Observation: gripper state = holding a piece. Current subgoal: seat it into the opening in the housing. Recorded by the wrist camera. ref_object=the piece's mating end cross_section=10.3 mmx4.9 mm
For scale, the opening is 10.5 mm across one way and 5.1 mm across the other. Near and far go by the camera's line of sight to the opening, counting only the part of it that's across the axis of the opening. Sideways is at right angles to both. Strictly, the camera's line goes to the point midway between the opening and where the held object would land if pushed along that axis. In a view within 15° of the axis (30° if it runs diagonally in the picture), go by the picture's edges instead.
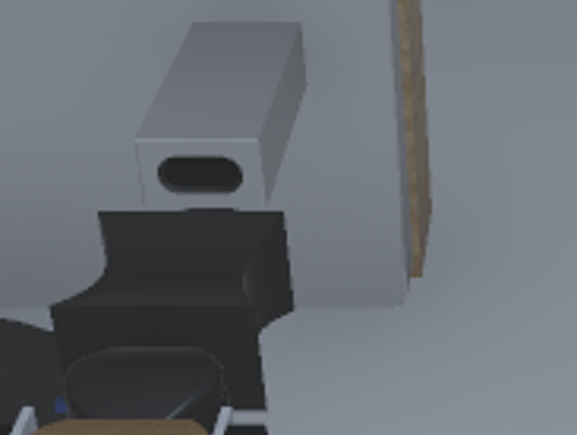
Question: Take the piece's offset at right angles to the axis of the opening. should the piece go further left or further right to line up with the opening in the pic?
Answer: further left
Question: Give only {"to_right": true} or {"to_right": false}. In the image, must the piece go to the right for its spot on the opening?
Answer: {"to_right": false}
